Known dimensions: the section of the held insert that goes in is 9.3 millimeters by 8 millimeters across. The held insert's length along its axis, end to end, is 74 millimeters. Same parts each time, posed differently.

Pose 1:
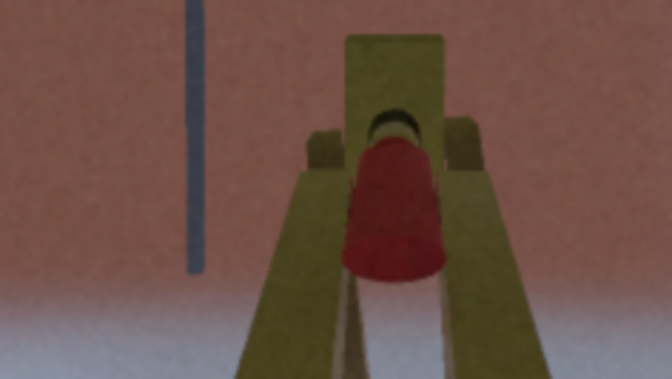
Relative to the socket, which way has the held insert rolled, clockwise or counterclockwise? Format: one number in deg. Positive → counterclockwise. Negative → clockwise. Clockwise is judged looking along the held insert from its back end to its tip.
0

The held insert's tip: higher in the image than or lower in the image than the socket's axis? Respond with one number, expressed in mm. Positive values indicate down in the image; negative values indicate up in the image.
0.0
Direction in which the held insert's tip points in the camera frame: [-0.01, -0.17, 0.99]

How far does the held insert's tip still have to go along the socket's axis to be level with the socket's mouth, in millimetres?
Hard to tell from nearly end-on: about 0 to 19 mm. A look from the side would help.

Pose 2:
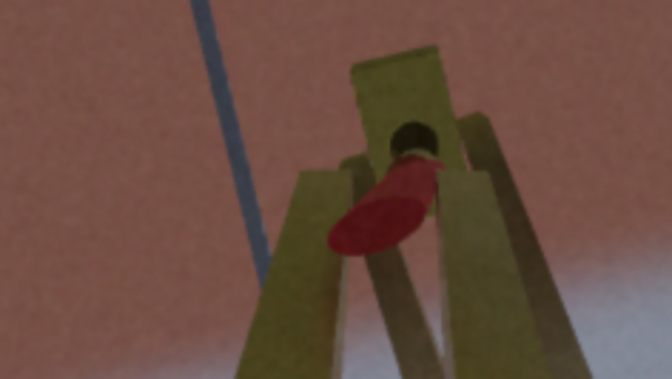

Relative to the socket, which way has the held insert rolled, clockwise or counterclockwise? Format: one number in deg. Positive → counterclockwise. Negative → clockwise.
+9

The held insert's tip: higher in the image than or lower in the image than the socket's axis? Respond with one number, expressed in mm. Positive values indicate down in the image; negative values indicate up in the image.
+0.2
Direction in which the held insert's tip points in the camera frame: [0.06, -0.06, 1.00]

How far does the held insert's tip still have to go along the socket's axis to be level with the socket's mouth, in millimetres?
Hard to tell from nearly end-on: about 13 to 36 mm. A look from the side would help.

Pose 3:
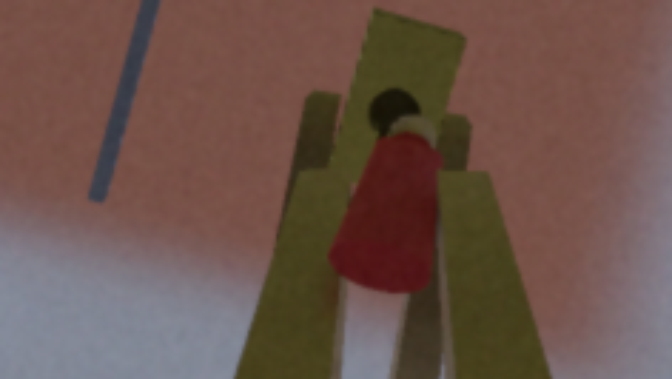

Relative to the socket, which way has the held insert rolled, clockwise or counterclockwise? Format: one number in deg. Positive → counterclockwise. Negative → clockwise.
+2

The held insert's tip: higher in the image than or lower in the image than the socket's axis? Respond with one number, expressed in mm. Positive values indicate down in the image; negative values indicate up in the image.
+1.7
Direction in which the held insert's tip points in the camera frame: [0.05, -0.19, 0.98]

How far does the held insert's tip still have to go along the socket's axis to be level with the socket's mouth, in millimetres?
Hard to tell from nearly end-on: about 3 to 25 mm. A look from the side would help.

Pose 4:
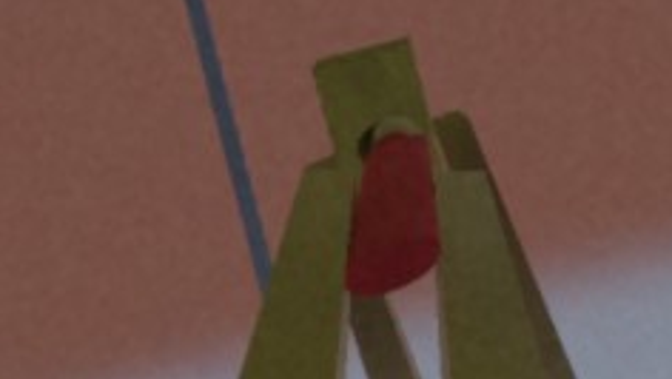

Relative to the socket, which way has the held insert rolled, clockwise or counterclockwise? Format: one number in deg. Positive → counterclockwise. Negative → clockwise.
+11

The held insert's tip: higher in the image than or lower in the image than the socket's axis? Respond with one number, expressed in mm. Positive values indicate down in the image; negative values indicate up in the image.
-2.7
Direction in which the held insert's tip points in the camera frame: [0.00, -0.19, 0.98]

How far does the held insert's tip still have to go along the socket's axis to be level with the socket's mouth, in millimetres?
Hard to tell from nearly end-on: about 0 to 14 mm. A look from the side would help.

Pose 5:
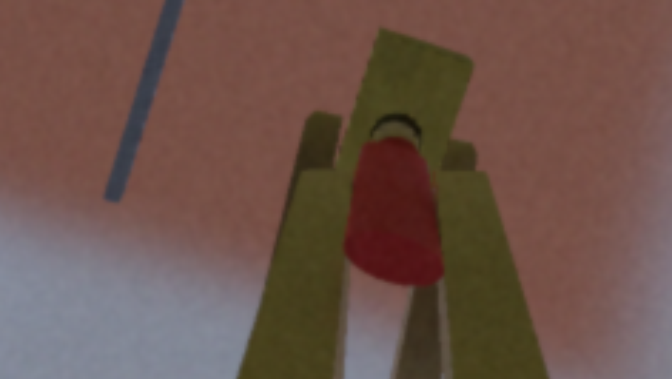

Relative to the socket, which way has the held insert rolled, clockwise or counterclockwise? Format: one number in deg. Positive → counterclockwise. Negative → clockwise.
0

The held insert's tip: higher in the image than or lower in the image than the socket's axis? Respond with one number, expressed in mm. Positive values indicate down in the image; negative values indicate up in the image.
-0.3
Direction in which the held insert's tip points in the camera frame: [-0.01, -0.17, 0.99]

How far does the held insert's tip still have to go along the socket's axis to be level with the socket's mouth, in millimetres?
Hard to tell from nearly end-on: about 0 to 16 mm. A look from the side would help.
